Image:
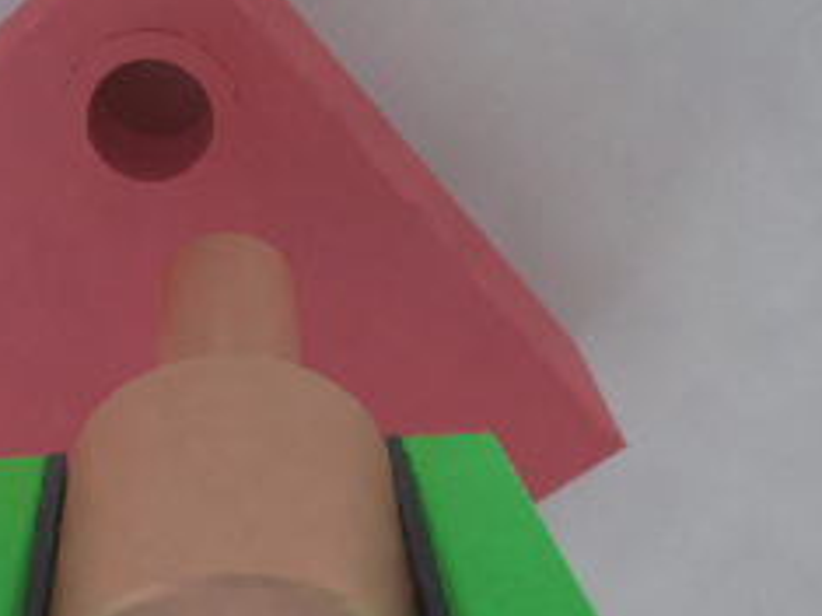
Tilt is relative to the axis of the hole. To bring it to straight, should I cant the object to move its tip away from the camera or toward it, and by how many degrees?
Tip away from the camera, 7.0°
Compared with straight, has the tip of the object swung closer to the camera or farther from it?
closer
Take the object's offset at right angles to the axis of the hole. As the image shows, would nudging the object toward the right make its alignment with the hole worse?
Yes
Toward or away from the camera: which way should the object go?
Toward the camera
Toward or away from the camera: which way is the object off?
Away from the camera
